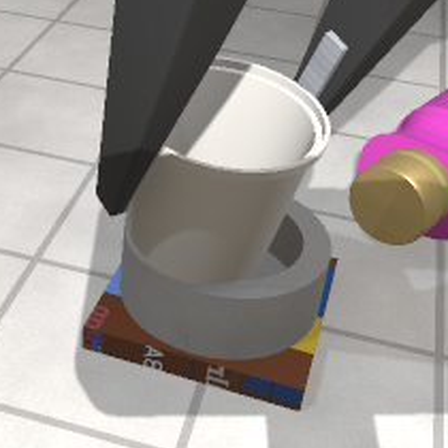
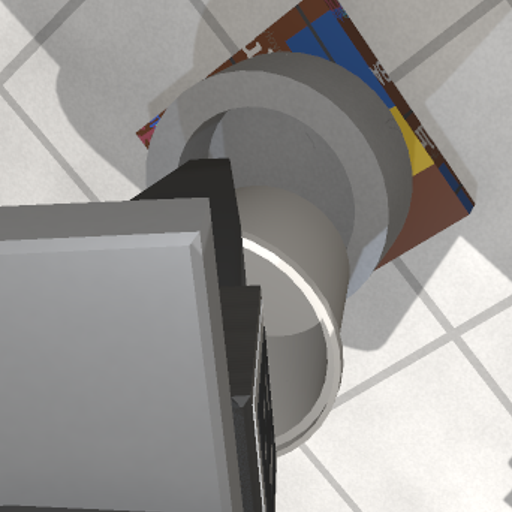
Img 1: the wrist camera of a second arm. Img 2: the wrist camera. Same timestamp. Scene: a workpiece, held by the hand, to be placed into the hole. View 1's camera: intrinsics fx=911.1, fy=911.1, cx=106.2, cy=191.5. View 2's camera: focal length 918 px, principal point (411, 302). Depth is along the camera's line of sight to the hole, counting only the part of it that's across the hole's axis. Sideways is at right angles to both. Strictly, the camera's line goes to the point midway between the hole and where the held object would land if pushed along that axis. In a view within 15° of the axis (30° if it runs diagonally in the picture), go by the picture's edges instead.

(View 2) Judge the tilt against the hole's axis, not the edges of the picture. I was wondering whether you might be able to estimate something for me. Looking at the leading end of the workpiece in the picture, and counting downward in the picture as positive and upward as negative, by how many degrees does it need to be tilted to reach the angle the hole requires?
+4.5°
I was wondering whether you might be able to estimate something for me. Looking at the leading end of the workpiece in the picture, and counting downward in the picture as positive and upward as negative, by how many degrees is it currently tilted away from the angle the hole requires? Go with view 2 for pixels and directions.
-4.5°
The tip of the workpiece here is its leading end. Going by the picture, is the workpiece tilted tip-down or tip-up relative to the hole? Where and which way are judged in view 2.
tip-up
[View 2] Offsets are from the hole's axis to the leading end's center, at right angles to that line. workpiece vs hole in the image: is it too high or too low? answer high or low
low
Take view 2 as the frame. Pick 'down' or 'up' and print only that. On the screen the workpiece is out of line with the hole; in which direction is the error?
down
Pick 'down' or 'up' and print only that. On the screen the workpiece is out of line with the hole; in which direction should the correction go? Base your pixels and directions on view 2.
up
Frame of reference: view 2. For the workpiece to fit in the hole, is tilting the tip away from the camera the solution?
No
